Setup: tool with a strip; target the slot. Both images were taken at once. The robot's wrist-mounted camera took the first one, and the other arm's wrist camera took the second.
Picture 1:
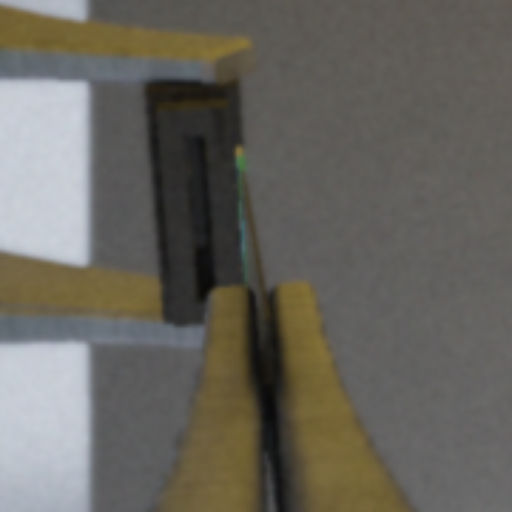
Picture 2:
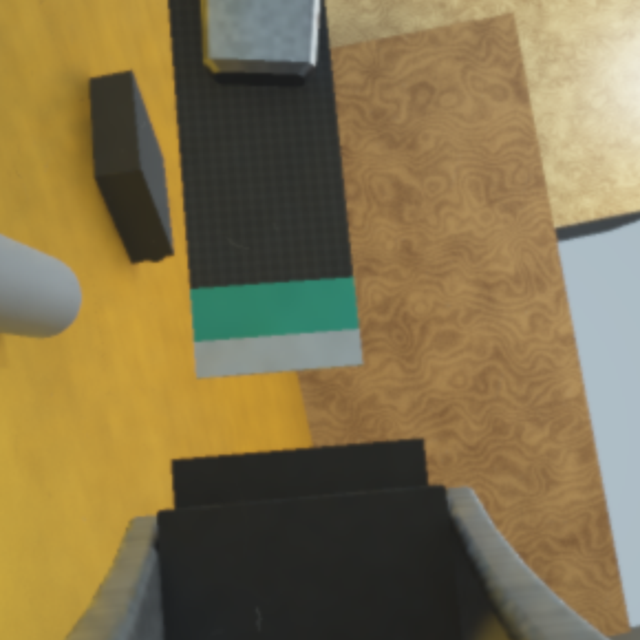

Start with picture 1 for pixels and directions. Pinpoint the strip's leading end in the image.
(244, 230)

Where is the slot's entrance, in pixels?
(200, 219)

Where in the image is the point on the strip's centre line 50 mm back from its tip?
(273, 421)

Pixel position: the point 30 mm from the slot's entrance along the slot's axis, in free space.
(198, 308)

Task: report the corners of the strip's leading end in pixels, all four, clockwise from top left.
(235, 148), (242, 147), (252, 309), (246, 310)

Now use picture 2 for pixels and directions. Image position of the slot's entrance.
(299, 453)

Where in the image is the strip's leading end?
(280, 371)

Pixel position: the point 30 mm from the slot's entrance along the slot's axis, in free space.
(275, 179)

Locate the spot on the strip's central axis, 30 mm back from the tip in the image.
(257, 116)

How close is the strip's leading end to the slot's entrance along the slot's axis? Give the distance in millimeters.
10 mm

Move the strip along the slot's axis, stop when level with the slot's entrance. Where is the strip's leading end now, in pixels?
(287, 461)

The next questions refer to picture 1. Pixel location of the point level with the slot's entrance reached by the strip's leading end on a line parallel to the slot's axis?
(242, 205)

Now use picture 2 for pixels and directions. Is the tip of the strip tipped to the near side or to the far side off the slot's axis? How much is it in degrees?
near side, 1 degree

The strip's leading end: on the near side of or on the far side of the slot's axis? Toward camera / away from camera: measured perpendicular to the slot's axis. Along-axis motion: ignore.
far side

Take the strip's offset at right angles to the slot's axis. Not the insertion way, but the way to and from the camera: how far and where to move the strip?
5 mm closer to the camera

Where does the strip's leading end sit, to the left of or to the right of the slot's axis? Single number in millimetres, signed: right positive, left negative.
-1

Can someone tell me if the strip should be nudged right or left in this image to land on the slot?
It should be nudged right.
